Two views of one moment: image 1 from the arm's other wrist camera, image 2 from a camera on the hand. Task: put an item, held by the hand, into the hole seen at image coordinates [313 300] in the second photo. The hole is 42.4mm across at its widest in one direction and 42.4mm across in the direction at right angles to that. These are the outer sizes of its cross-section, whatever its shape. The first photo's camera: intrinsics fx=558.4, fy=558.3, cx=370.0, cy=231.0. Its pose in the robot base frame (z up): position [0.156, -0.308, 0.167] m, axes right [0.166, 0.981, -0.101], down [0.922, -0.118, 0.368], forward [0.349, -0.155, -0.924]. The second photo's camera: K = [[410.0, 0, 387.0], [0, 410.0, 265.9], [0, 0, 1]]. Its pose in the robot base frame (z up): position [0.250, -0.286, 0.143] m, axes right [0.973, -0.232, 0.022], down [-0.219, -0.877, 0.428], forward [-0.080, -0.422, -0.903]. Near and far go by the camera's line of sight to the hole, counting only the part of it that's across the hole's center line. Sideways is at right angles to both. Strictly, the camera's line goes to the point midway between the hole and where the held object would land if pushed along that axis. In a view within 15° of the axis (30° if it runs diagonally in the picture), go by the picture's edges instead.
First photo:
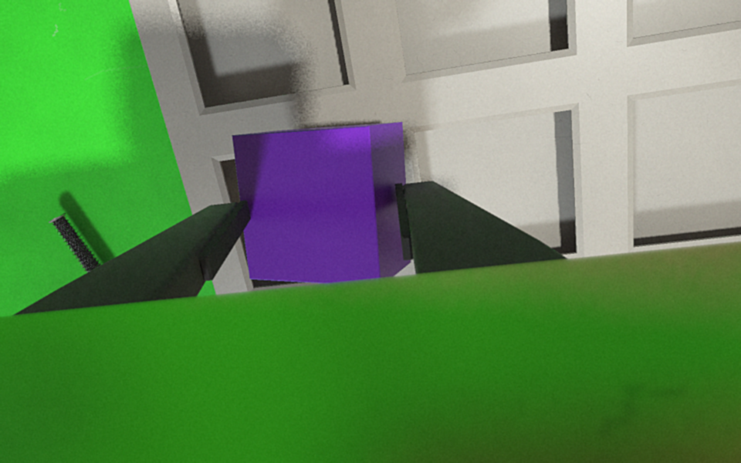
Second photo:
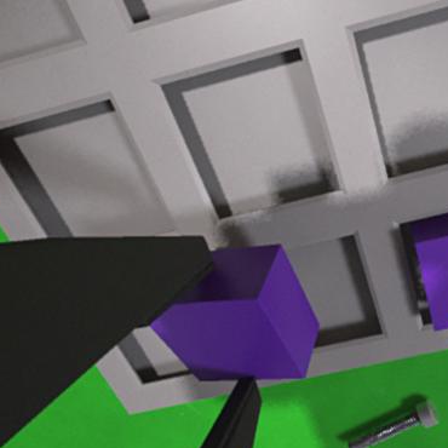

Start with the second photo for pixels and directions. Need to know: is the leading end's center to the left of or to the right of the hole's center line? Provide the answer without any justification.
left
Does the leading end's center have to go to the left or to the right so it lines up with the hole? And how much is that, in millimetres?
20.4 mm right
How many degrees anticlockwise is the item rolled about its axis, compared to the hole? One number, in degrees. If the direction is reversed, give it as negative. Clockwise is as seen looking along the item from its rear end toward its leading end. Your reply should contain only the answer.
-3
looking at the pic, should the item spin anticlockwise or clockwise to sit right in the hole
anticlockwise
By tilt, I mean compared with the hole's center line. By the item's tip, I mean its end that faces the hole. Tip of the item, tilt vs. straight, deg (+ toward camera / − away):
19°
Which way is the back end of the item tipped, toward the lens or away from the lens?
Away from the lens
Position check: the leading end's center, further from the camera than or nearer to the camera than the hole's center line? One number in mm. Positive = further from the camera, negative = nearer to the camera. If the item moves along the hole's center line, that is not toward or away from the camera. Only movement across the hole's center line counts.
-6.5
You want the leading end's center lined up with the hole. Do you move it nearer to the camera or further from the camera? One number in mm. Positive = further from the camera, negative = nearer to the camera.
6.5
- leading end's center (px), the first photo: (343, 194)
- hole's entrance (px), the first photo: (302, 220)
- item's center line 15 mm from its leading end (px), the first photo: (315, 204)
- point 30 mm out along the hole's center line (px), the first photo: (276, 261)
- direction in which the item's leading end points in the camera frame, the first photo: [0.39, -0.22, 0.89]
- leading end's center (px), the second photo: (249, 291)
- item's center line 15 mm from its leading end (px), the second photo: (231, 330)
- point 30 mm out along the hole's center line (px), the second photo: (299, 351)
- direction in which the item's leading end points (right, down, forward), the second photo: [0.09, -0.68, 0.72]
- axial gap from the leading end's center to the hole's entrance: 19.0 mm
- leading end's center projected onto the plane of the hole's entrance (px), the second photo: (264, 265)
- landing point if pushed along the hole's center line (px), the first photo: (353, 174)
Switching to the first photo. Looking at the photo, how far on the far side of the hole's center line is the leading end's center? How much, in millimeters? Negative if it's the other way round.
-20.4
